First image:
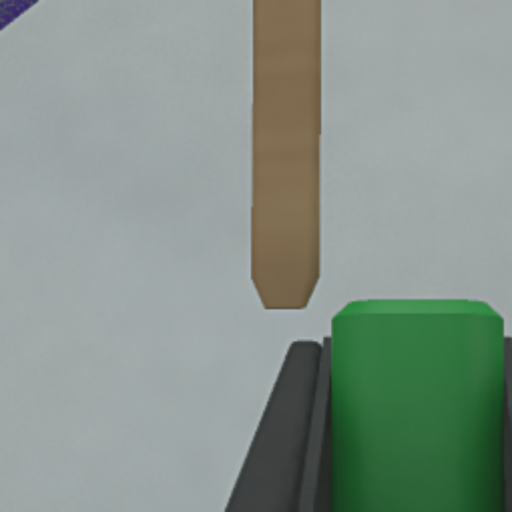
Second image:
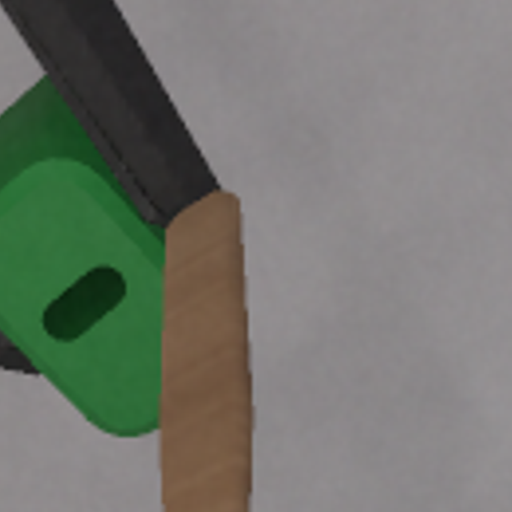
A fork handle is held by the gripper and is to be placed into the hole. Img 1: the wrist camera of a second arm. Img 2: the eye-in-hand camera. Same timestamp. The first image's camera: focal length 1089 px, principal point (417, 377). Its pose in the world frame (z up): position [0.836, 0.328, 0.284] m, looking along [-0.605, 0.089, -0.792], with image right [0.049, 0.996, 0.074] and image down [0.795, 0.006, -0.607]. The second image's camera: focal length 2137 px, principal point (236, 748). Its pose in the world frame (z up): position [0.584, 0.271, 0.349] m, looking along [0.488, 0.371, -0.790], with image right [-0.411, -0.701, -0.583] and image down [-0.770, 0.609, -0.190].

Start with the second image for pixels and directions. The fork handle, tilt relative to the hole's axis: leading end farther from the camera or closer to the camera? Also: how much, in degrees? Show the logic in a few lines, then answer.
If it were straight, the fork handle would be seen about 18° from end-on
It's seen about 18° from end-on
Its tail end leans 18 - 18 = 0°
Answer: 0 degrees
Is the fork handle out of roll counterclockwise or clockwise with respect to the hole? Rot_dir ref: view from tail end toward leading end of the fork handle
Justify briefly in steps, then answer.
Across its leading end, its midline runs from (182, 220) to (223, 195)
Matched to the hole, that would run from (184, 223) to (221, 192)
So it's rolled about 9° clockwise
Answer: clockwise
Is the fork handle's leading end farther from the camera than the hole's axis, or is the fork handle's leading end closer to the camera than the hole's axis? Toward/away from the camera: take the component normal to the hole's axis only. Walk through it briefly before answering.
The second image: leading end at (202, 208), hole at (84, 304)
The first image: leading end at (285, 308), hole at (421, 313)
Let g be the gap along the axis, d the offset away from the second image's camera, and s the offset to the right in the second image
s ≈ 12.5 mm
In the second image it looks -11.9 mm out along the axis: 0.35 g + 0.93 d - 0.07 s = -11.9
In the first image it looks 0.6 mm out along the axis: 0.99 g - 0.09 d - 0.09 s = 0.6
Solving: g = 0.6 mm, d = -12.1 mm
Answer: closer
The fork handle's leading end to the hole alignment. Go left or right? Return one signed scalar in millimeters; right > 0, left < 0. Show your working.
Leading end at (202, 208), hole at (84, 304)
Gap along the axis ≈ 0.7 mm
Pushed straight in, it lands at (202, 206)
Its miss has a component of 113.1 px right
Scale that way ≈ 9.07 px/mm
Offset = 113.1 / 9.07 = 12.5 mm
Answer: -12.5
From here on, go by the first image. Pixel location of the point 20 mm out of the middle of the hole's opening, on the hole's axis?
(421, 158)
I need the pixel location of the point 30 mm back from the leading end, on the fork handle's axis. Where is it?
(286, 77)
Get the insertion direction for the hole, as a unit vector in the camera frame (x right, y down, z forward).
[0.00, 1.00, -0.06]
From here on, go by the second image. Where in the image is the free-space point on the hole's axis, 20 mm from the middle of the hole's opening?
(75, 373)
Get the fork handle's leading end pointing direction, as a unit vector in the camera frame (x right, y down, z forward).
[-0.02, -0.53, 0.84]
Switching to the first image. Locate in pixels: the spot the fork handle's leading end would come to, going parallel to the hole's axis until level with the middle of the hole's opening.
(285, 313)
